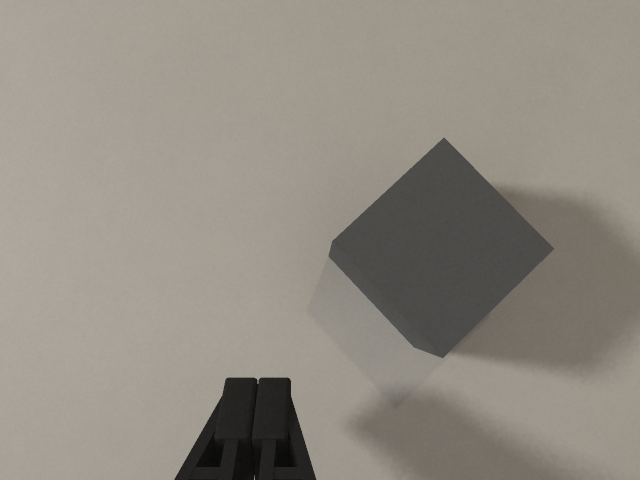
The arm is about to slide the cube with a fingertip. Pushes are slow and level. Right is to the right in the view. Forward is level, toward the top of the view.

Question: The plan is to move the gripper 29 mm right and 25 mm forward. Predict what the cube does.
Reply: It slides along with almost no turn.

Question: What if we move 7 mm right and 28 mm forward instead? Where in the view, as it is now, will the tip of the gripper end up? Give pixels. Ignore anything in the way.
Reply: [296, 258]

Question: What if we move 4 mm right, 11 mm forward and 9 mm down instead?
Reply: [283, 341]

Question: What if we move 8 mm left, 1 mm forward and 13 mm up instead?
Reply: [207, 405]
